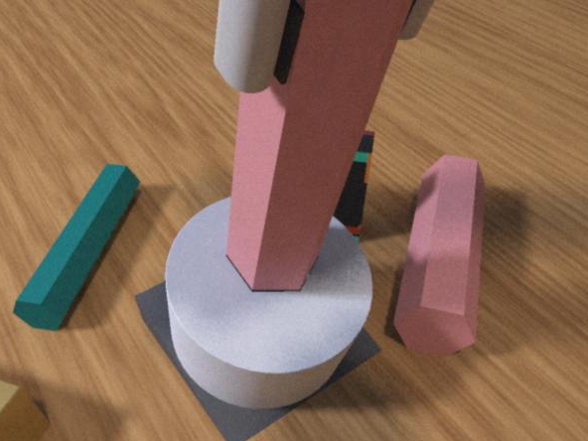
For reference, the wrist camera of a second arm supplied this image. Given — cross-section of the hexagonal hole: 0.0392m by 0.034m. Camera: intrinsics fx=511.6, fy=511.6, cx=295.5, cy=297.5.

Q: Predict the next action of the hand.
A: It's lined up and straight, so guide it straight in.
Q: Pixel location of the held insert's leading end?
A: (273, 254)
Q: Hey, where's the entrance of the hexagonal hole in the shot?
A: (273, 255)
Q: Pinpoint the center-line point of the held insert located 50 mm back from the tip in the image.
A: (292, 171)
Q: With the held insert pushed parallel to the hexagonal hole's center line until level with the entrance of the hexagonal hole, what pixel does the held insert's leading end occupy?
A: (272, 256)
